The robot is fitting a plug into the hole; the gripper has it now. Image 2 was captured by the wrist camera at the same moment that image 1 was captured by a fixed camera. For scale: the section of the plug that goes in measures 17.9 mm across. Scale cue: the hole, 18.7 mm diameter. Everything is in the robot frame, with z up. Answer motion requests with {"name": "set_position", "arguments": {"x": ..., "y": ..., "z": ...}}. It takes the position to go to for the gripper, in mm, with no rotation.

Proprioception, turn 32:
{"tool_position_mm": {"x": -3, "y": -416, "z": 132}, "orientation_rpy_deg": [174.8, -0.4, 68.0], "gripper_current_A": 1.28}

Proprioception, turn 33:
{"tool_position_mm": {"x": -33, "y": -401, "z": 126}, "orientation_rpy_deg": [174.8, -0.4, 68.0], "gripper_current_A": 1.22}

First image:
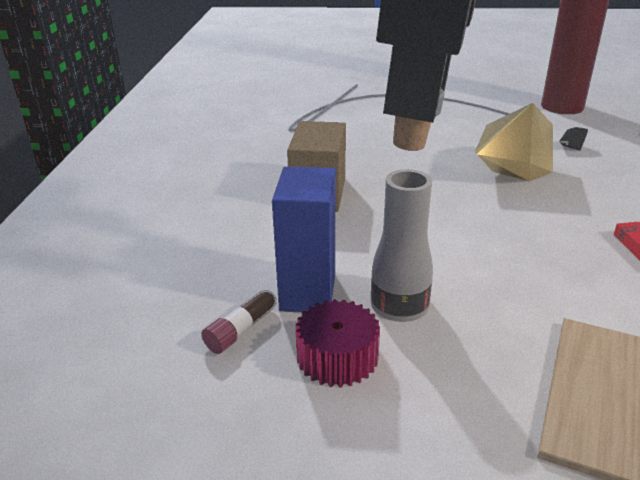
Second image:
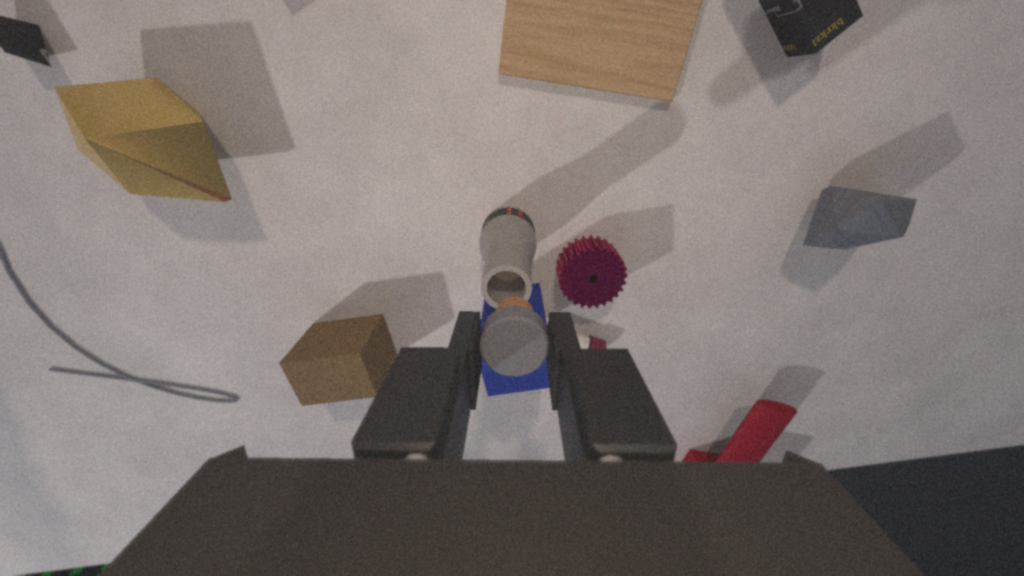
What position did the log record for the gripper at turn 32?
{"x": -3, "y": -416, "z": 132}

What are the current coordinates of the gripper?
{"x": -33, "y": -401, "z": 126}

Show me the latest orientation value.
[174.8, -0.4, 68.0]

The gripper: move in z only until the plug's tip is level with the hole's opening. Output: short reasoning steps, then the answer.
Now at {"x": -33, "y": -401, "z": 126}
Move by {"x": 0, "y": 0, "z": -22}
x: -33 + 0 = -33
y: -401 + 0 = -401
z: 126 - 22 = 104
Final answer: {"name": "set_position", "arguments": {"x": -33, "y": -401, "z": 104}}

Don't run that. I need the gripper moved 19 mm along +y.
{"name": "set_position", "arguments": {"x": -33, "y": -382, "z": 126}}
